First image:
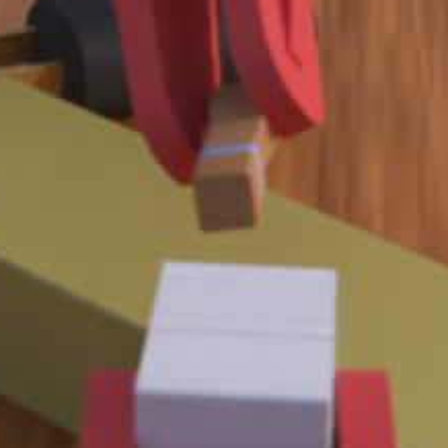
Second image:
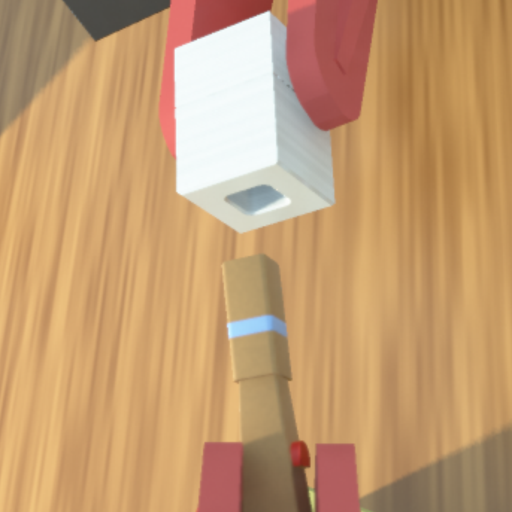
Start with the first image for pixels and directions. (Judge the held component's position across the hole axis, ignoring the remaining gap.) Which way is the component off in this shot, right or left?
It's off to the left.

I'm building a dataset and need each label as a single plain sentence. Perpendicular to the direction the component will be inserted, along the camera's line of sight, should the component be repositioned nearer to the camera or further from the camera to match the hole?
It should be repositioned further from the camera.

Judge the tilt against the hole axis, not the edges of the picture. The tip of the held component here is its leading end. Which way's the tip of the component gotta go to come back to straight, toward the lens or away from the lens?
Away

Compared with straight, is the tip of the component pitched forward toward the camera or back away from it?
The tip is pitched forward toward the camera.
